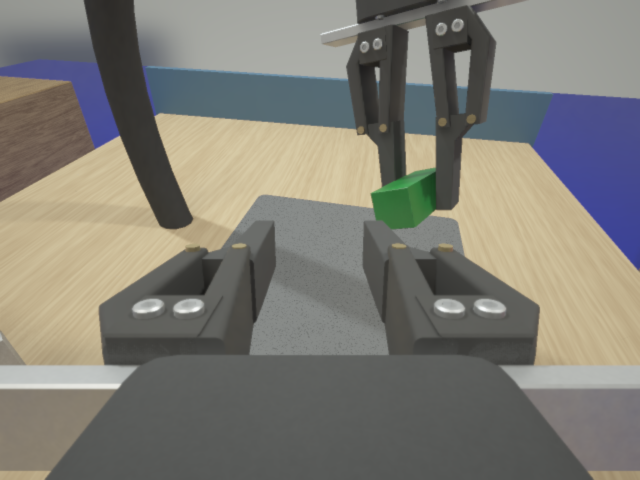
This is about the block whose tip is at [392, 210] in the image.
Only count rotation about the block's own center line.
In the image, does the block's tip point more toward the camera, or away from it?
Toward
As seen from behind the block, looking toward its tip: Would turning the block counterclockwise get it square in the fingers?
Yes
